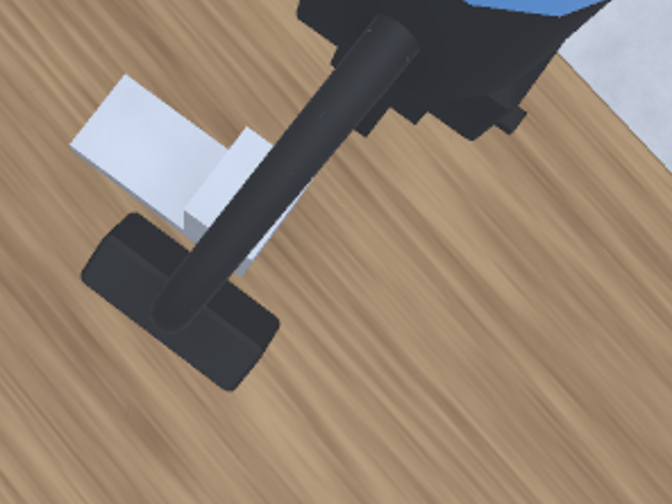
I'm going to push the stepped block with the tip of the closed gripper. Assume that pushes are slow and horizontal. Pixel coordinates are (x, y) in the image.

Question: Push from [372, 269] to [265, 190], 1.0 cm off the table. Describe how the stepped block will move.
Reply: It slides, and turns counterclockwise by about 10° (seen from above).
